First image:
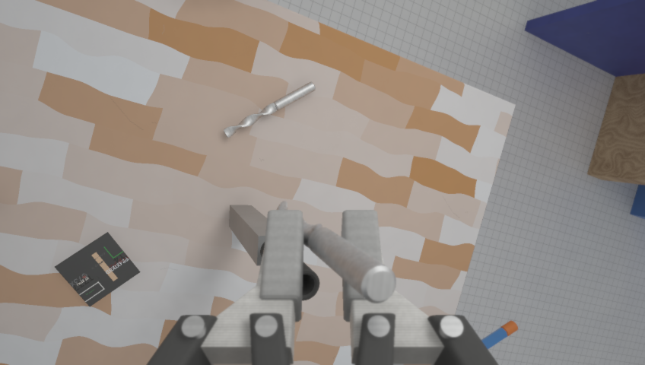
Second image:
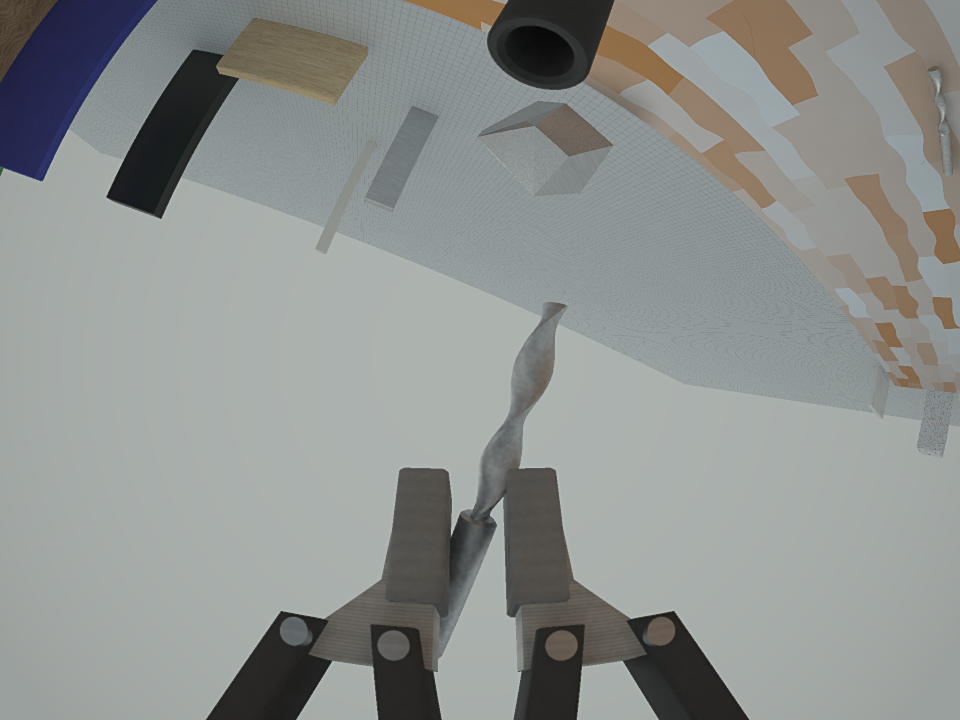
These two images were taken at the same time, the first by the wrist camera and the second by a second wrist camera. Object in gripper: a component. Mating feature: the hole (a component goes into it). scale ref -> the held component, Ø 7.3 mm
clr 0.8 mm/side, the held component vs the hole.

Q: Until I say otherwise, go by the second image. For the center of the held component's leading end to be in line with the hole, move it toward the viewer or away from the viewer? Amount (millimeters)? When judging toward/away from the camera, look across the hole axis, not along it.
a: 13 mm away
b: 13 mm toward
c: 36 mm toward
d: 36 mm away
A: c
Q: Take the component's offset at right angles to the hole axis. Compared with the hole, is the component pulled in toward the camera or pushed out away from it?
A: Pushed out
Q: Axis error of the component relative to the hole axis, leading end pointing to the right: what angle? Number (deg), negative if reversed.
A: -1
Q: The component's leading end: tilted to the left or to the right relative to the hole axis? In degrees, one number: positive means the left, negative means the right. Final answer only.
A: 1
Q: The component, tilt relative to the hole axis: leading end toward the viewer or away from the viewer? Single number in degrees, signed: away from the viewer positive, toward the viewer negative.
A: 1
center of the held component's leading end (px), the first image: (281, 210)
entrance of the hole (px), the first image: (304, 285)
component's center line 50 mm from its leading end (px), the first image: (333, 249)
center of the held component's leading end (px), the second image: (554, 305)
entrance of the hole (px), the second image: (537, 55)
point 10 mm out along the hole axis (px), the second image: (511, 111)
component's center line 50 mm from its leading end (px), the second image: (464, 556)
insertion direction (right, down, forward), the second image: [0.34, -0.94, 0.05]
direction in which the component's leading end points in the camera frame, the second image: [0.33, -0.94, 0.06]
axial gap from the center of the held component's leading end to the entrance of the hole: 21 mm
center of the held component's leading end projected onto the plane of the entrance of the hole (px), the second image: (586, 209)
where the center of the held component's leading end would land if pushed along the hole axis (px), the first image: (267, 201)
